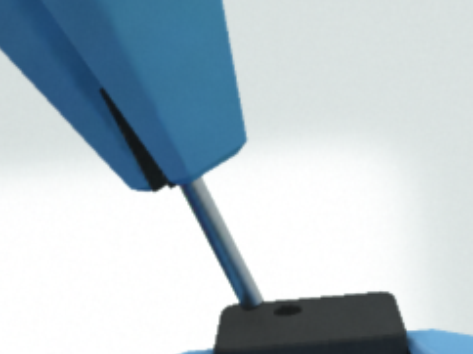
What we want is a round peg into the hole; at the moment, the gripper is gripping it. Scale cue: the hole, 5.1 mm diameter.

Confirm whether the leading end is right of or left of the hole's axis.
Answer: Left
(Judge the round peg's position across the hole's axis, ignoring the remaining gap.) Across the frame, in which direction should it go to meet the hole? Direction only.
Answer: right
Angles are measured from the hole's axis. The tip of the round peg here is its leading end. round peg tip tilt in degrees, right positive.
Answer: 20
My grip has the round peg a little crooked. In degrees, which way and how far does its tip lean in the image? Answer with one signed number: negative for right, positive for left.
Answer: -20°
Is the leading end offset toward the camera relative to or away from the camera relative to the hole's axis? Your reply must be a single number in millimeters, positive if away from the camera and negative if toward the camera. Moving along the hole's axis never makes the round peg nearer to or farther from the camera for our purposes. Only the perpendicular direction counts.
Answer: -0.9
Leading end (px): (254,306)
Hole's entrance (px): (287,310)
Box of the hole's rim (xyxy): [272, 305, 302, 315]
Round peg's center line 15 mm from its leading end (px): (215,229)
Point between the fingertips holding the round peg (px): (192,173)
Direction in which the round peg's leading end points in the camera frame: [0.40, 0.86, 0.31]
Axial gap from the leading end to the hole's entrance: 1.6 mm
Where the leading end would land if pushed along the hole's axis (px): (255,315)
